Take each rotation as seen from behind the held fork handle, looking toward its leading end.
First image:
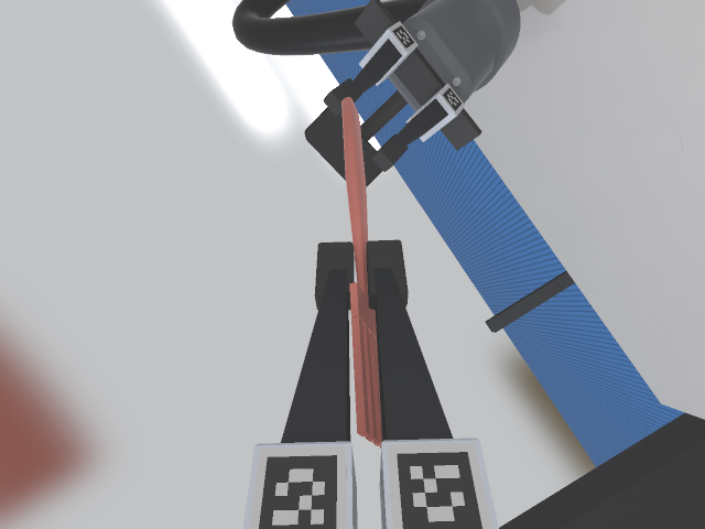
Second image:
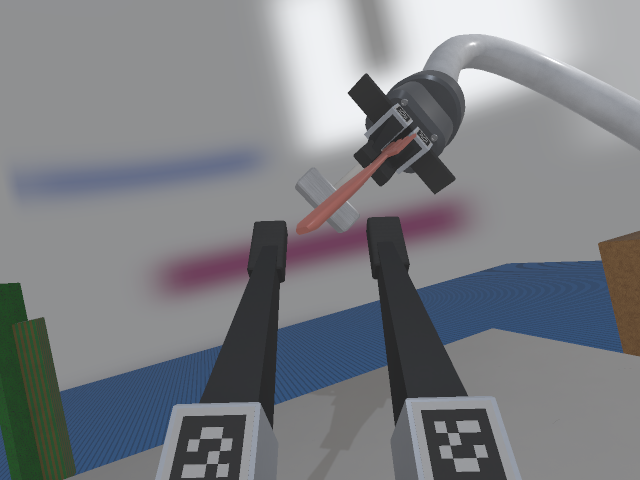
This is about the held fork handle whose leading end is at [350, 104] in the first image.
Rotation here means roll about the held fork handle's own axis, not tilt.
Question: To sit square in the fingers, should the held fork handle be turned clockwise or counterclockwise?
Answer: clockwise
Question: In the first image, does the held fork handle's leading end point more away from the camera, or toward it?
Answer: away
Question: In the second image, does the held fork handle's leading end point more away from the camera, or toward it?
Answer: toward
